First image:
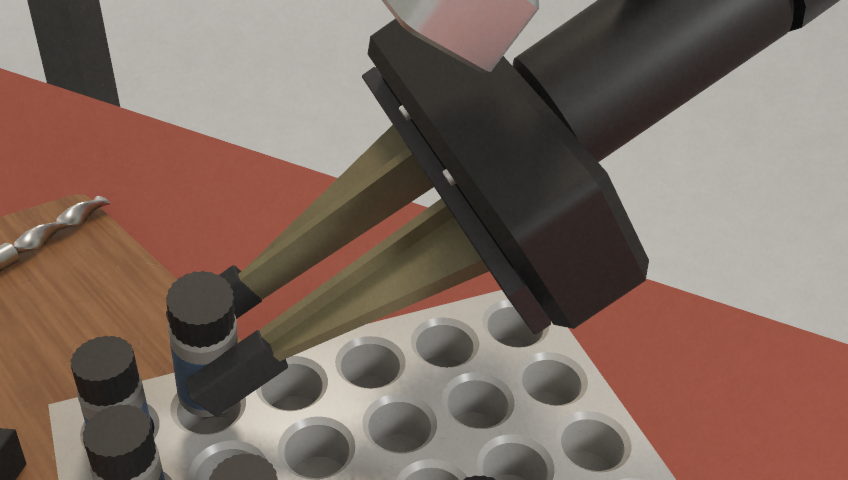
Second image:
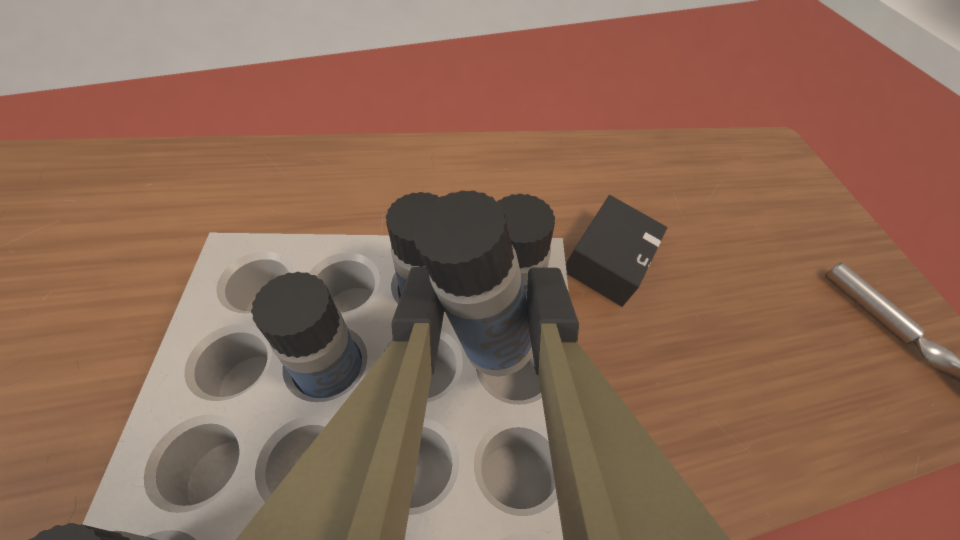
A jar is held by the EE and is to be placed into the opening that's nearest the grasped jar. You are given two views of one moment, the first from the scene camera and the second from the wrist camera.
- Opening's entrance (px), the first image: (208, 405)
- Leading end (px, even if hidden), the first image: (208, 392)
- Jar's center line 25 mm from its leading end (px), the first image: (205, 353)
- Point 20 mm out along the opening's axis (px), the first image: (202, 366)
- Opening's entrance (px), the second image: (517, 364)
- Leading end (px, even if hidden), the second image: (501, 346)
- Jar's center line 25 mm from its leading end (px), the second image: (485, 302)
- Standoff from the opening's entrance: 12.6 mm
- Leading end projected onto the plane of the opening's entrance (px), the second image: (499, 364)
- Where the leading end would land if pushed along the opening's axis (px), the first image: (212, 416)
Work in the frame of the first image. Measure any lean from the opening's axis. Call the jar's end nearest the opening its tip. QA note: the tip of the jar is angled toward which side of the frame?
Left
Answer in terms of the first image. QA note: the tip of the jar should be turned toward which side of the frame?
Right
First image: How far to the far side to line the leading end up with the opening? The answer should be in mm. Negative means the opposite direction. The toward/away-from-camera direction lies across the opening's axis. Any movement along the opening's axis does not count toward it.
5.5
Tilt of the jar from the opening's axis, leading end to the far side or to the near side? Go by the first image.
Far side
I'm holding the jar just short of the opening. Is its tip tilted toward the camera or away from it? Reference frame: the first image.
Away from the camera.
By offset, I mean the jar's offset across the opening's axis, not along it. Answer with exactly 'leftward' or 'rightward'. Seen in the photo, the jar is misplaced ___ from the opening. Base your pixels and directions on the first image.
rightward
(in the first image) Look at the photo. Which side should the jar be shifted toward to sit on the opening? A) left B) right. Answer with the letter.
A
